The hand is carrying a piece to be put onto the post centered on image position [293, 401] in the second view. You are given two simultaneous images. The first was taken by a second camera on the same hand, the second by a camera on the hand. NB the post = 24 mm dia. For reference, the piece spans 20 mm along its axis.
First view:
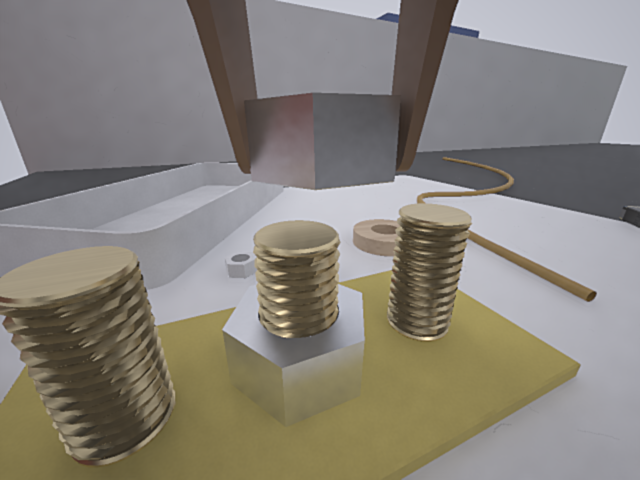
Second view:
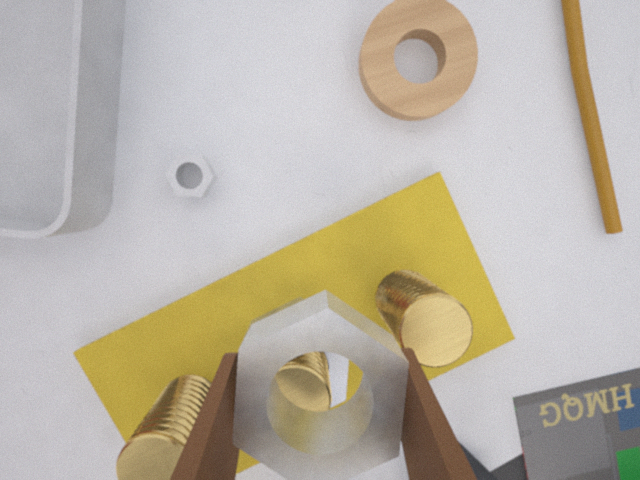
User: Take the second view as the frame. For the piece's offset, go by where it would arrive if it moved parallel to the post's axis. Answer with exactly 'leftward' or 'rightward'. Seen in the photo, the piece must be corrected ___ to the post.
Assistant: leftward
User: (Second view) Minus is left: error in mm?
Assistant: 7.4 mm
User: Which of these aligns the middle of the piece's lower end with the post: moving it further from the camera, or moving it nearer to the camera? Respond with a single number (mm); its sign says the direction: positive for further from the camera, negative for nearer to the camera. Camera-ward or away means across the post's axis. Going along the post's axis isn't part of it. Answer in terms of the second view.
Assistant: 15.8
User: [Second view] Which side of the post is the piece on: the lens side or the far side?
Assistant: the lens side
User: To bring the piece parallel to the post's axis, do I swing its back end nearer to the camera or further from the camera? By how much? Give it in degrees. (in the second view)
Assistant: 1.1° further
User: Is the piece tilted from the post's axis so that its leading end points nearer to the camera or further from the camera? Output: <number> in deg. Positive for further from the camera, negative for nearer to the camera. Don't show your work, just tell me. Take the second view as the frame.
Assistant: 1.1
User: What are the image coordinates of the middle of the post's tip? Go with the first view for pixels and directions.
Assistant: (296, 233)
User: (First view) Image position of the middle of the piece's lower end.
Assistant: (325, 175)
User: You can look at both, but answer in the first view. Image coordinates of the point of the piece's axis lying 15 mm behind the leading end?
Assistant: (324, 122)
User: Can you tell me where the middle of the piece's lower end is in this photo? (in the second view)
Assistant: (319, 368)
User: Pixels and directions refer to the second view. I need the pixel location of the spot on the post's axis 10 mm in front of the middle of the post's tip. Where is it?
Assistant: (293, 418)
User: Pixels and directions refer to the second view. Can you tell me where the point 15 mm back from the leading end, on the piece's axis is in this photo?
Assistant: (319, 393)
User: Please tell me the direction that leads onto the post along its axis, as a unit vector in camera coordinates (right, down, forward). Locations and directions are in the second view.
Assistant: [-0.04, -0.11, 0.99]
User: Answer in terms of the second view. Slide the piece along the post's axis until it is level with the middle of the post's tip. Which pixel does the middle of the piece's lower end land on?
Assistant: (317, 351)
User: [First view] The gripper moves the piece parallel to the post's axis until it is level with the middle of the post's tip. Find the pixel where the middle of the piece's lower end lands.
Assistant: (325, 215)
